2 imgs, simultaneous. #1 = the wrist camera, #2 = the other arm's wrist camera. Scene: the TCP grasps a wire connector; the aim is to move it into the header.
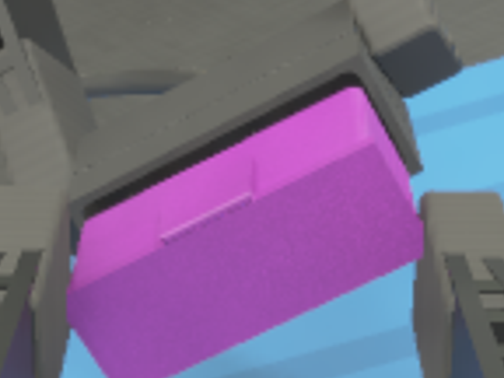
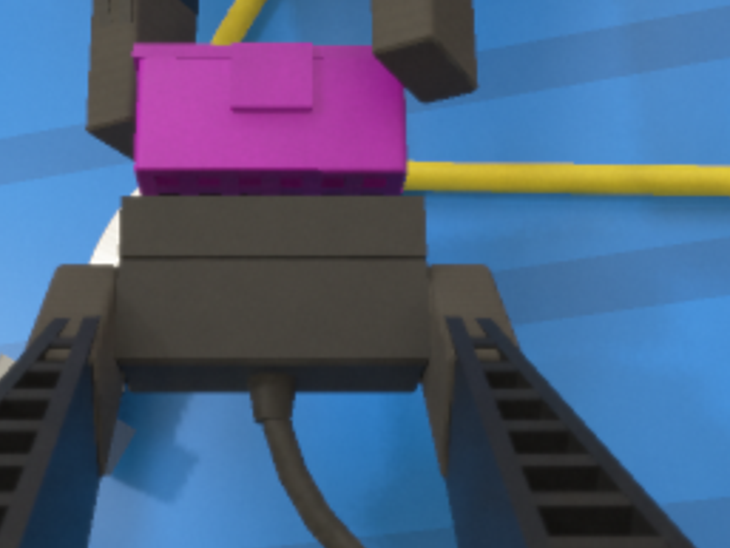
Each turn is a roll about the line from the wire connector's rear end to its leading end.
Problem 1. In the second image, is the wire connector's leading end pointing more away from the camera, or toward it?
toward
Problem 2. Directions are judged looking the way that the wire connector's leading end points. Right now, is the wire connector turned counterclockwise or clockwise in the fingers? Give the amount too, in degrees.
29 deg counterclockwise
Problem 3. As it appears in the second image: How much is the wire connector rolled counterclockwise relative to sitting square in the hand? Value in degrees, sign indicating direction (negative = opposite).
-29
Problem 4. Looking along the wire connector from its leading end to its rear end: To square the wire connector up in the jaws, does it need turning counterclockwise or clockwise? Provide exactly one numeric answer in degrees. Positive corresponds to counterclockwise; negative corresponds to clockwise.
29
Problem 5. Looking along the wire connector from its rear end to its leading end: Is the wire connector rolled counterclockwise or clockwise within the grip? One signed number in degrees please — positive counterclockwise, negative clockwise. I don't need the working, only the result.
29
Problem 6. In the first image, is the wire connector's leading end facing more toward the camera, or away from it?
away
